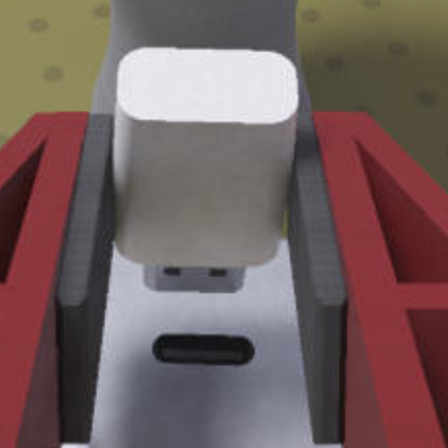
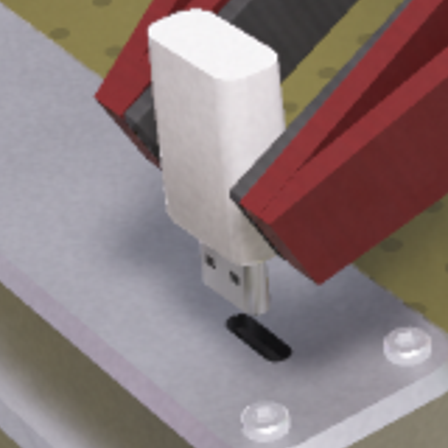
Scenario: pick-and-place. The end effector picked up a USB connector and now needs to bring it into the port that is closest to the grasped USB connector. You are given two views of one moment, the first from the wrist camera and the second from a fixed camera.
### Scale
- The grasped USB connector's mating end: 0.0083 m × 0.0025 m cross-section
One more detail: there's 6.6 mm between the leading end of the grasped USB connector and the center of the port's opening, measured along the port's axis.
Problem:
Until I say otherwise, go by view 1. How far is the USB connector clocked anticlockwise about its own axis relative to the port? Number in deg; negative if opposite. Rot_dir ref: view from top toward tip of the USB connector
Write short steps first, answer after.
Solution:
Across its tip, its midline runs from [143, 279] to [243, 281]
Matched to the port, that would run from [143, 277] to [243, 282]
So it's rolled about 2° anticlockwise
So: 2
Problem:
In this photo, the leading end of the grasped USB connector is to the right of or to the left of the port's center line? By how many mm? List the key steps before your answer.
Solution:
Tip at [193, 280], port at [203, 349]
Gap along the axis ≈ 6.6 mm
Pushed straight in, it lands at [192, 324]
Its miss has a component of 11.3 px to the left
Scale that way ≈ 11.93 px/mm
Offset = 11.3 / 11.93 = 0.9 mm
So: Left, 0.9 mm
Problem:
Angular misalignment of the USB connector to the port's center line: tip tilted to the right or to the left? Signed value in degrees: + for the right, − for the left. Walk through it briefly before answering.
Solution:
Tip at [193, 280]
20 mm back along its center line: [204, 131]
If it were straight, that would be at [197, 121]
The difference has a component of 7.3 px to the right
At about 13.92 px/mm, that's 7.3 / 13.92 = 0.5 mm
Its top leans asin(0.5 / 20) = 1° that way, so its tip points to the left
So: -1
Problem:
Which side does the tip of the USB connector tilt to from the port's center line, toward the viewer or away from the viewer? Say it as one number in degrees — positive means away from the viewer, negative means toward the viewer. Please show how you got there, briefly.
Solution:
Tip at [193, 280]
20 mm back along its center line: [204, 131]
If it were straight, that would be at [197, 121]
The difference has a component of 9.5 px toward the viewer
At about 10.98 px/mm, that's 9.5 / 10.98 = 0.9 mm
Its top leans asin(0.9 / 20) = 3° that way, so its tip points away from the viewer
So: 3
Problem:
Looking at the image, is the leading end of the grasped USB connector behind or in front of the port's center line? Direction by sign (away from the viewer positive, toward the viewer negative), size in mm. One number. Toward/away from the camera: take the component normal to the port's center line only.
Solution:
2.2
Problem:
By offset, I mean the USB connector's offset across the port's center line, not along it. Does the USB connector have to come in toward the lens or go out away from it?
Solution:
in
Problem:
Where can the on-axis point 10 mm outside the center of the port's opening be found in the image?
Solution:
[205, 280]
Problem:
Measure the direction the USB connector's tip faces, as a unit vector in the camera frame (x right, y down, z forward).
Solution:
[-0.03, 0.73, 0.69]
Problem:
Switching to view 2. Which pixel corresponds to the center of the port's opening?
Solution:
[258, 337]
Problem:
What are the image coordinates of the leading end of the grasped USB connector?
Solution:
[237, 295]
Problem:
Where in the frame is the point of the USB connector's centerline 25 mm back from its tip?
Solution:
[212, 47]
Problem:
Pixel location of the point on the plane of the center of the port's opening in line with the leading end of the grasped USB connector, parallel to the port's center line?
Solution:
[244, 352]
